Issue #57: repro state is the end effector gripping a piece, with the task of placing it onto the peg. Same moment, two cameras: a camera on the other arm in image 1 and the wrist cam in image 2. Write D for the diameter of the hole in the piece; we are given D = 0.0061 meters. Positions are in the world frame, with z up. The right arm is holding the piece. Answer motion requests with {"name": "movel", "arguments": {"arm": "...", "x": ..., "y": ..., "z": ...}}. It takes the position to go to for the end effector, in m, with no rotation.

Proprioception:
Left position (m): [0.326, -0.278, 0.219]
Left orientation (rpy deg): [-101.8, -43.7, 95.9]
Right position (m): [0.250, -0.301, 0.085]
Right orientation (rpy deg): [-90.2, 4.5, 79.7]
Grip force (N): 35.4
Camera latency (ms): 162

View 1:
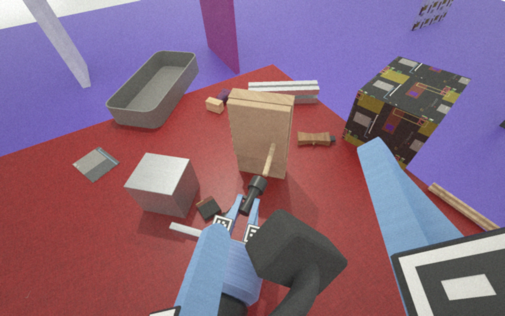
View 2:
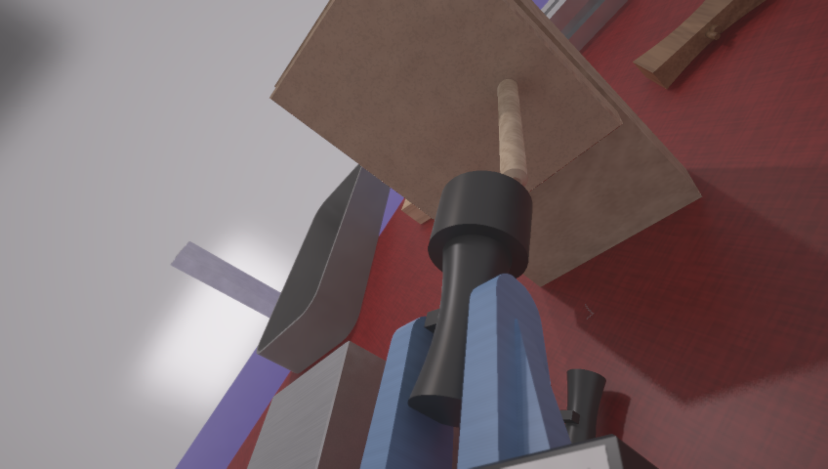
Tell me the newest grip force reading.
35.4 N
